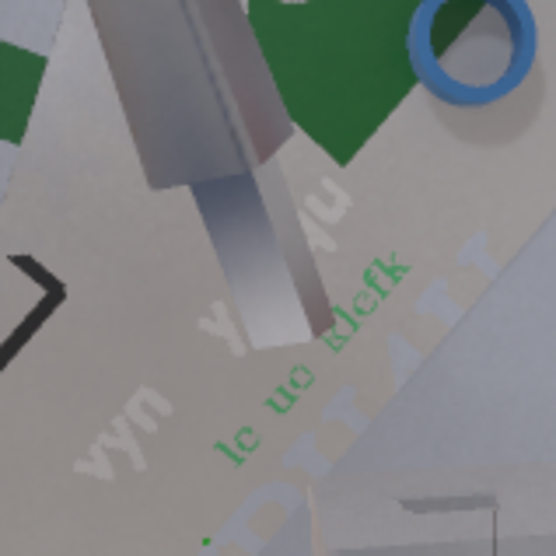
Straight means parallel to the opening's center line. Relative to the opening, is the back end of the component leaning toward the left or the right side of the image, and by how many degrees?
Toward the left side, 16 degrees
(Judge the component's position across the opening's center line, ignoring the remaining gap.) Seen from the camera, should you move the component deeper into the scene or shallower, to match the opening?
Shallower
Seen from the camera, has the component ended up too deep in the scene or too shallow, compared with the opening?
Too deep
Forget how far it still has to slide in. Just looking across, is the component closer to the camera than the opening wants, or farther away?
farther away
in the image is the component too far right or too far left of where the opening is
too far left
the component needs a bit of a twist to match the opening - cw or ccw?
ccw
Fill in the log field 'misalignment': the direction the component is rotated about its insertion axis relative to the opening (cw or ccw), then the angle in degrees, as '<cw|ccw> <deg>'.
cw 28
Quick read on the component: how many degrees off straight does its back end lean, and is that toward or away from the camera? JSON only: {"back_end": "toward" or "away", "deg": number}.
{"back_end": "toward", "deg": 9}
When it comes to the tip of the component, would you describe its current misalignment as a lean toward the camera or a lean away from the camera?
Away
